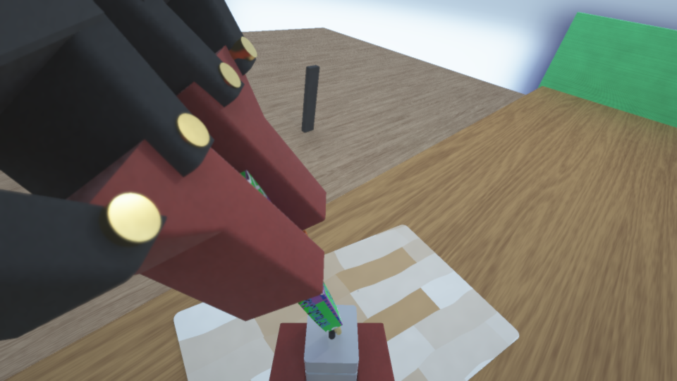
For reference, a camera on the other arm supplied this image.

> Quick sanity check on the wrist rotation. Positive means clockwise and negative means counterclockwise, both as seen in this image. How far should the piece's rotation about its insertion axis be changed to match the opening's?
17°
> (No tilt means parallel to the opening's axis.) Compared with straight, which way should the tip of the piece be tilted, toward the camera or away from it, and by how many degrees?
Toward the camera, 4°
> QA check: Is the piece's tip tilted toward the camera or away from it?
The tip is tilted 4° away from the camera.
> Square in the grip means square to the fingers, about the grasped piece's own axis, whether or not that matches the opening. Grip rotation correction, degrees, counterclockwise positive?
-17°
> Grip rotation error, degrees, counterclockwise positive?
+17°
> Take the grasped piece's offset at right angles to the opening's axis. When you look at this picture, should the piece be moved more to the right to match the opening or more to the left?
left
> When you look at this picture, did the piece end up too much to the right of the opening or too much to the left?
right
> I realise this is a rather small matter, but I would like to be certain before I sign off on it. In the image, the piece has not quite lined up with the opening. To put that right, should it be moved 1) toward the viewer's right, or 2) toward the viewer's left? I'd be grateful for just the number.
2
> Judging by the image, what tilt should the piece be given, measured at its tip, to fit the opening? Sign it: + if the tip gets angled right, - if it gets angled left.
-19°
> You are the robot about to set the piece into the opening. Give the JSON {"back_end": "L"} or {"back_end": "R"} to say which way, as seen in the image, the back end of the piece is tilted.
{"back_end": "L"}
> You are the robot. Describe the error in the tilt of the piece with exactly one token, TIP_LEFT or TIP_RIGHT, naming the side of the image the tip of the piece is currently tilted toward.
TIP_RIGHT
